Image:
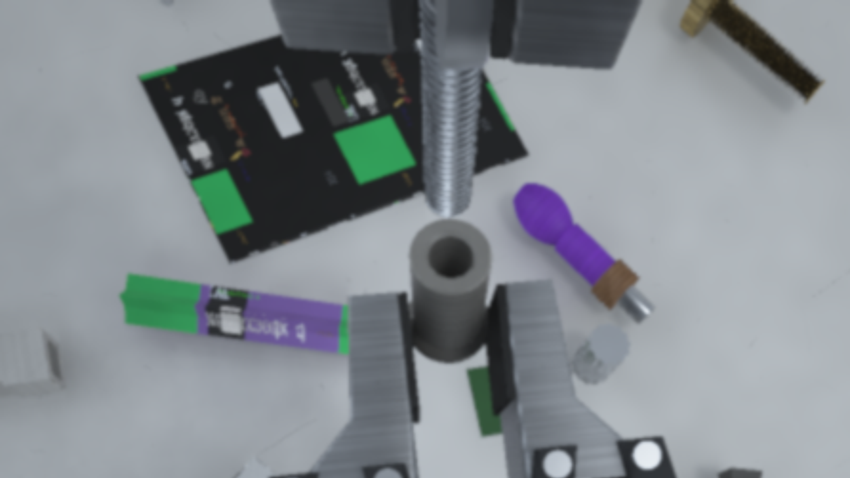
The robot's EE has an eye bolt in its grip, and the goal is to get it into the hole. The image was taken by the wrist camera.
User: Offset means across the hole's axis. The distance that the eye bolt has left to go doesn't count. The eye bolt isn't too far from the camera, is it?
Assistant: No, it isn't.
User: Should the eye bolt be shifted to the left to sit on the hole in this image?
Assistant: No
